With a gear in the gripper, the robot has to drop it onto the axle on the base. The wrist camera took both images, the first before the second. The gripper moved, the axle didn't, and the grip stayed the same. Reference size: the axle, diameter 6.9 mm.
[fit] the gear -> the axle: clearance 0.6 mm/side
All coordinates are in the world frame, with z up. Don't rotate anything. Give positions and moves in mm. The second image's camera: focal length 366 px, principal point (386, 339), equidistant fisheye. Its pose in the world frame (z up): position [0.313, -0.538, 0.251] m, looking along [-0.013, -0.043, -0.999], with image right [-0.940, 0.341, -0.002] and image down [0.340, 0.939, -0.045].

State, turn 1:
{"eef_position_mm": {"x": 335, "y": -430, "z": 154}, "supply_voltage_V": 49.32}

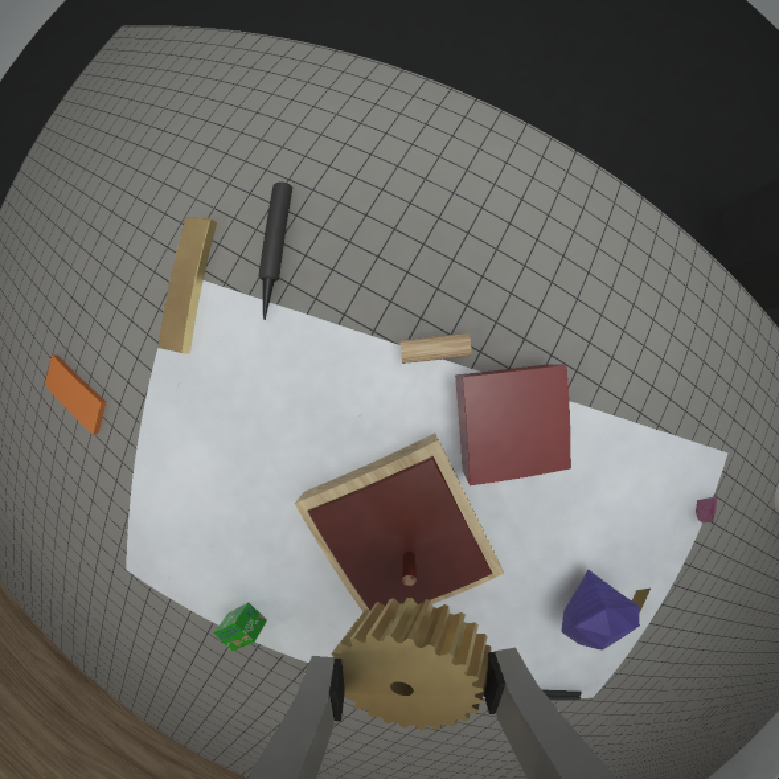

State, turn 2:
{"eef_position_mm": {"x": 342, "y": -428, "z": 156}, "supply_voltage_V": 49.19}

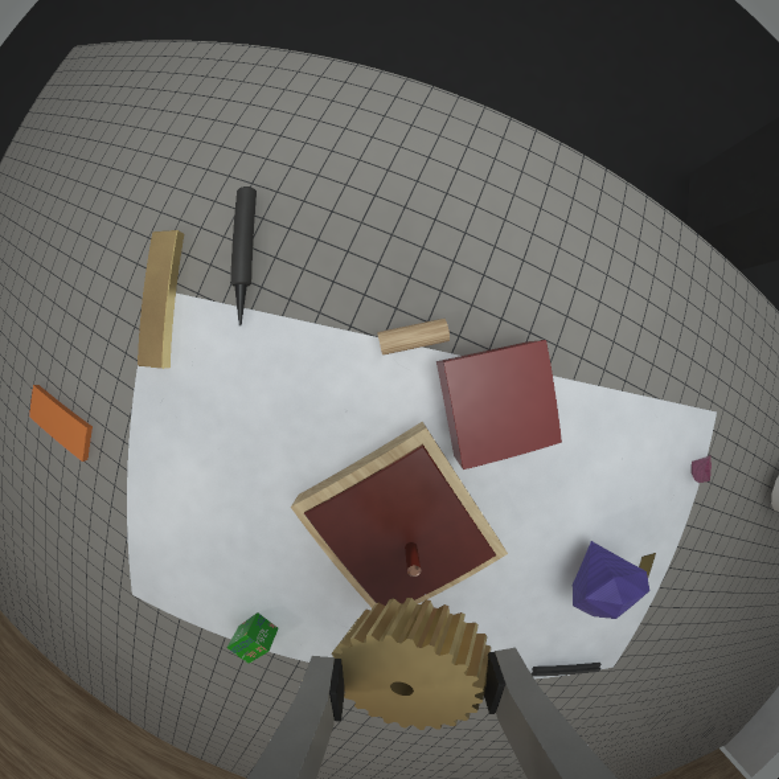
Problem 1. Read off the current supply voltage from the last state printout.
49.19 V
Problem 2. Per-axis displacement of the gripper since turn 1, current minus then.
{"x": 7, "y": 2, "z": 2}
